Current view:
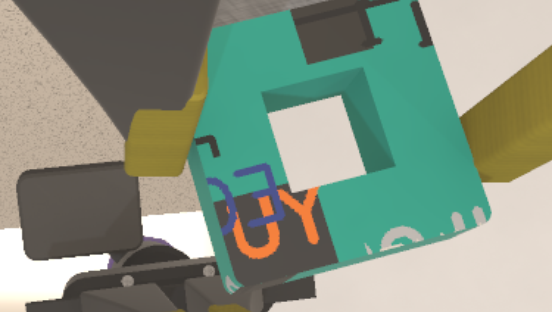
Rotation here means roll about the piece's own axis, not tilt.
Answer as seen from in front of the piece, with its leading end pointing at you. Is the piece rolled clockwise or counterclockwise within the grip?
Clockwise
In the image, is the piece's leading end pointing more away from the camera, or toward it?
Away
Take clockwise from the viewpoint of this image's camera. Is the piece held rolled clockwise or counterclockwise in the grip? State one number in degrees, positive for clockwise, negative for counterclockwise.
-16
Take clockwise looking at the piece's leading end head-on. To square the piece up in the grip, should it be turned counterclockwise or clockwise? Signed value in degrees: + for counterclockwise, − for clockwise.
+16
